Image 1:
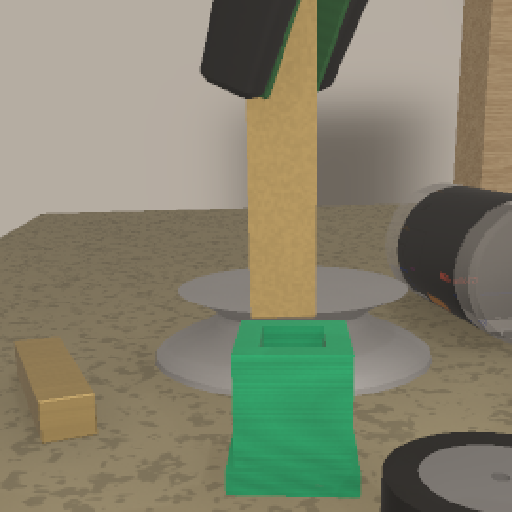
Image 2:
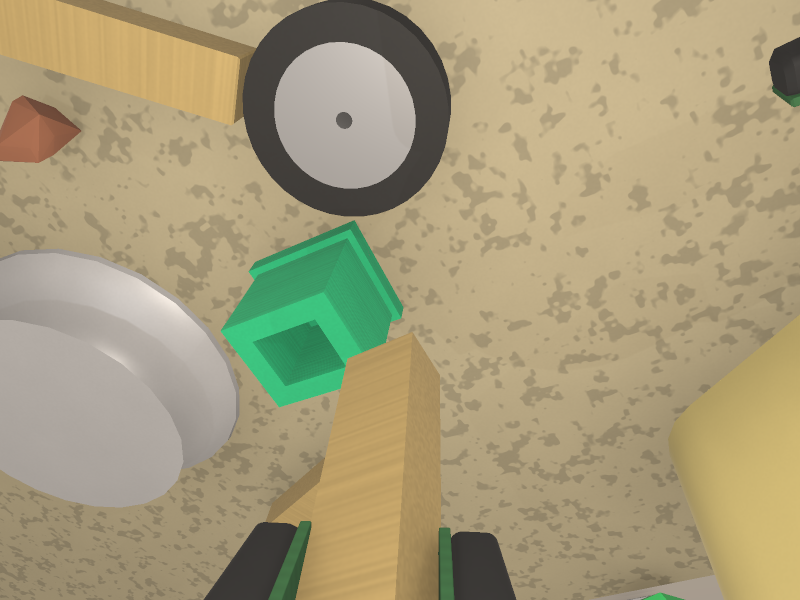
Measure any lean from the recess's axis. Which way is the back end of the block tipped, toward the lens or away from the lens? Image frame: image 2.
Toward the lens
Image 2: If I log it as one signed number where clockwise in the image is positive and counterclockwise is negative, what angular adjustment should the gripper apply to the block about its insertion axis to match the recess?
3°
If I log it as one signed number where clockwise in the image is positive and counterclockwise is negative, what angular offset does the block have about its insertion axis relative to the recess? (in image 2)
-3°
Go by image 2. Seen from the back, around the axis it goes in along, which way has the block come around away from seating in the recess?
Counterclockwise
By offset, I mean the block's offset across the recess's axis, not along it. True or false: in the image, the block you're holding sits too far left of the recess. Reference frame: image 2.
False
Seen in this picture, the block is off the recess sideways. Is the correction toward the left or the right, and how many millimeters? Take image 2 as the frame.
Toward the left, 21.1 mm
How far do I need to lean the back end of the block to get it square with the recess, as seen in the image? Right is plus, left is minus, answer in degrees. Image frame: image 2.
-3°
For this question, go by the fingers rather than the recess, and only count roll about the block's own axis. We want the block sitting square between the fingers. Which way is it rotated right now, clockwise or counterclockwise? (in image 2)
Right now it's rotated counterclockwise, by 28°.
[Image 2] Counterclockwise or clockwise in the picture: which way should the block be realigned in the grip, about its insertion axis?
clockwise
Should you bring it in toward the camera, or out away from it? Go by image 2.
Out away from it
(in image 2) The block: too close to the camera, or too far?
Too close
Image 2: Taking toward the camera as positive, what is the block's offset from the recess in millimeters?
17.4 mm
